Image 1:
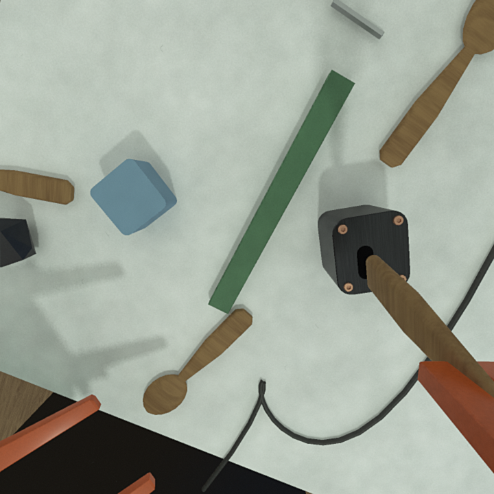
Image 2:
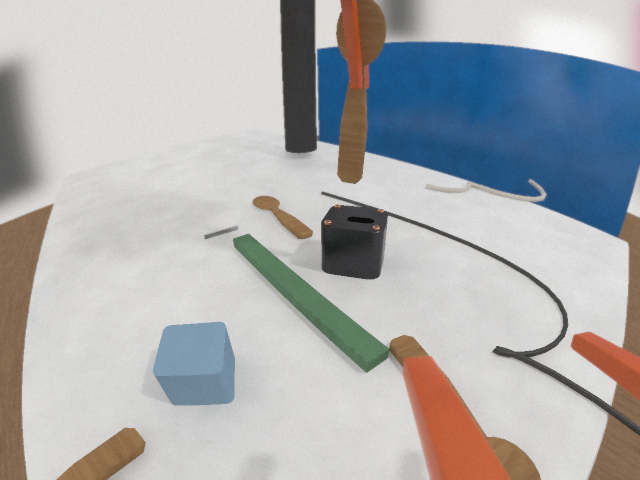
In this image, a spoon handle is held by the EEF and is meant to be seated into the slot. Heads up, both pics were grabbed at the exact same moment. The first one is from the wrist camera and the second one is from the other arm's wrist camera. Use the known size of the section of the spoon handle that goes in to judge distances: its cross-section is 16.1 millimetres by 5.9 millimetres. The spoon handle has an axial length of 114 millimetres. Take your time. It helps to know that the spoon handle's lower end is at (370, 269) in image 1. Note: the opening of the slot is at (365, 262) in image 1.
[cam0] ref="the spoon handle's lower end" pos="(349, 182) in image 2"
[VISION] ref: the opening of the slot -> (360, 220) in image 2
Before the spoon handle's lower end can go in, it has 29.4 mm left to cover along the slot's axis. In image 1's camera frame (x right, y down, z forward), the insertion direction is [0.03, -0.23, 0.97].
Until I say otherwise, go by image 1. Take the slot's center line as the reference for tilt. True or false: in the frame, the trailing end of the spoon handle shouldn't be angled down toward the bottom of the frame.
True

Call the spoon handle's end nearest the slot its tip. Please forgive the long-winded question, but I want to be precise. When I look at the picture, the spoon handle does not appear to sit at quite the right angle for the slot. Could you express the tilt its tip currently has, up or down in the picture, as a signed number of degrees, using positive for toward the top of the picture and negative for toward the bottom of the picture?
+5°

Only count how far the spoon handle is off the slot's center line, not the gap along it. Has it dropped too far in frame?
No

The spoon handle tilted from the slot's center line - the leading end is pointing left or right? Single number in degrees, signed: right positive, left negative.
2

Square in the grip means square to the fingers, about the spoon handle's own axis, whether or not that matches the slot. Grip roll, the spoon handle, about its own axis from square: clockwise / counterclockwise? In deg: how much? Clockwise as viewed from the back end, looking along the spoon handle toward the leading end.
counterclockwise, 11 deg

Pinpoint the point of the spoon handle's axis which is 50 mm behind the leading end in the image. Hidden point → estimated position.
(435, 339)

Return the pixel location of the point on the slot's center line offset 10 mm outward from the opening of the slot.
(373, 268)

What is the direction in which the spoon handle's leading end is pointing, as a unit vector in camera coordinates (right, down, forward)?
[0.06, -0.31, 0.95]

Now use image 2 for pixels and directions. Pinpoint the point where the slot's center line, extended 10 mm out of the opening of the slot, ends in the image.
(361, 206)

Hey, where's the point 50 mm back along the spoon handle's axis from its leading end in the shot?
(355, 103)

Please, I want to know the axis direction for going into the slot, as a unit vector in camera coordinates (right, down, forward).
[0.02, 0.88, 0.48]

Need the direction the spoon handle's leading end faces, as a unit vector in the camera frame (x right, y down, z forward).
[-0.04, 0.84, 0.54]

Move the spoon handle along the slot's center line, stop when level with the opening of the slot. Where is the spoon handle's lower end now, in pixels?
(348, 224)

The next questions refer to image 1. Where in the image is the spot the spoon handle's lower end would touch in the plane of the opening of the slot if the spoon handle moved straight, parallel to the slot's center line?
(349, 252)
